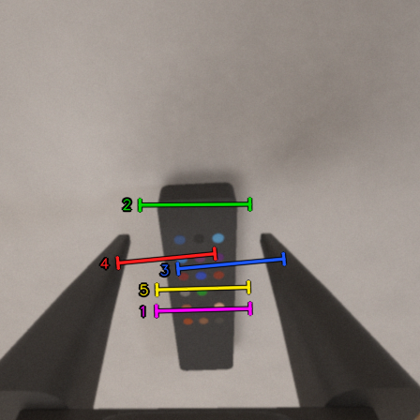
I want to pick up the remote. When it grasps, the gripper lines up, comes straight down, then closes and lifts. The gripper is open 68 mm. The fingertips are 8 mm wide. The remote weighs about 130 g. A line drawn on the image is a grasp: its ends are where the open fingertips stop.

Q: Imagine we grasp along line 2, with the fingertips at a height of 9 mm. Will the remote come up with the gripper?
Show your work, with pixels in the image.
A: Open fingertips: [140, 205] and [249, 204]
Way in: clear.
The fingers overlap it by 9 mm from their tips.
Width at the pads: 47 mm
Once gripped, the pads press on it head-on.
Weight: about 130 g
Center of mass: [202, 292], 79 mm horizontally from the middle of where it's gripped
The pads can hold that.
Answer: Yes
